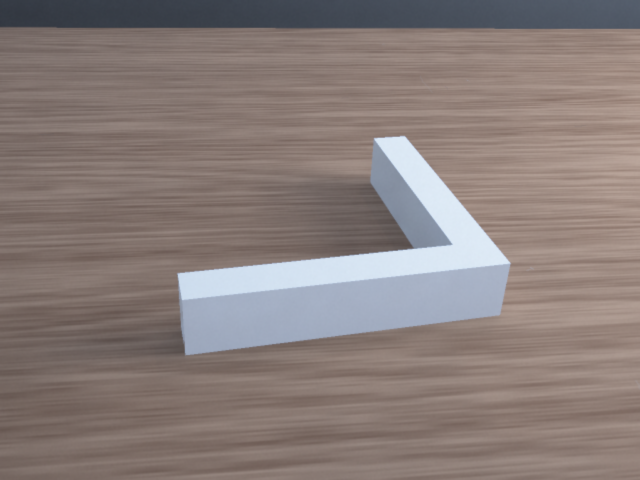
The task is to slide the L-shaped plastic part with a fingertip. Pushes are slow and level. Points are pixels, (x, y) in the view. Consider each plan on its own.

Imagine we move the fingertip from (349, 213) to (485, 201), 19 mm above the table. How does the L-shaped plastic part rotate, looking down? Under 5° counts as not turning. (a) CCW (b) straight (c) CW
c

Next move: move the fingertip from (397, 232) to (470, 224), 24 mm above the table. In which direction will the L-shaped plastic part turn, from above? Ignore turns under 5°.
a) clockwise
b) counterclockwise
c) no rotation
c

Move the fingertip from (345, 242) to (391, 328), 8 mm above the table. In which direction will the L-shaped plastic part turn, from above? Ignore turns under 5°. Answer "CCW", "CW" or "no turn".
CCW

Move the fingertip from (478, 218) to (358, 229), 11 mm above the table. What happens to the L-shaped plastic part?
It slides, and turns counterclockwise by about 15° (seen from above).

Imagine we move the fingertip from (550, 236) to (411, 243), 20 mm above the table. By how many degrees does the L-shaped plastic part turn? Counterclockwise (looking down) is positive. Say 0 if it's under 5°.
0

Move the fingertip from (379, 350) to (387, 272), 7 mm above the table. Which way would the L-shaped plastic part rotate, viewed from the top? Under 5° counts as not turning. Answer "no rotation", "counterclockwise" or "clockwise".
no rotation

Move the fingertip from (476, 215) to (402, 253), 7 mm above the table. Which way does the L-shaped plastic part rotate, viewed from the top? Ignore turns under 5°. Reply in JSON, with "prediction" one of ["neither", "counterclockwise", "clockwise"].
{"prediction": "neither"}

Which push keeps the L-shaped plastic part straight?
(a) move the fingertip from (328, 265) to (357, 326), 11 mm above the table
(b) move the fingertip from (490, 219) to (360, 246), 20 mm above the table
(b)

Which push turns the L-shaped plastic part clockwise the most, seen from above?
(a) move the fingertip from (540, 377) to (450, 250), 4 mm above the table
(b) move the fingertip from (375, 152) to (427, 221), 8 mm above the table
(b)
